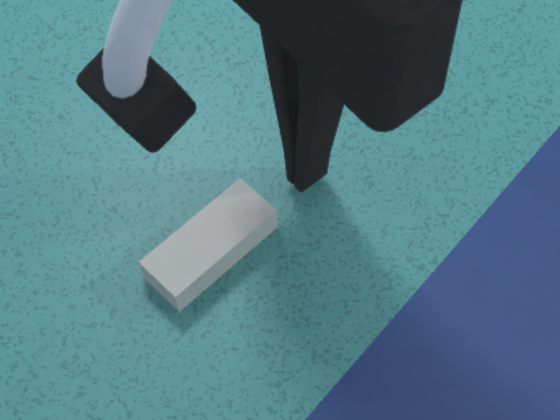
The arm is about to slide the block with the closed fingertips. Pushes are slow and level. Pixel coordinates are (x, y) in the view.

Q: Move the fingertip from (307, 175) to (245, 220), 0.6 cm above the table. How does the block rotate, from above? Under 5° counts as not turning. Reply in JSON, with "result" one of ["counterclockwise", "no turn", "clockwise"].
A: {"result": "no turn"}
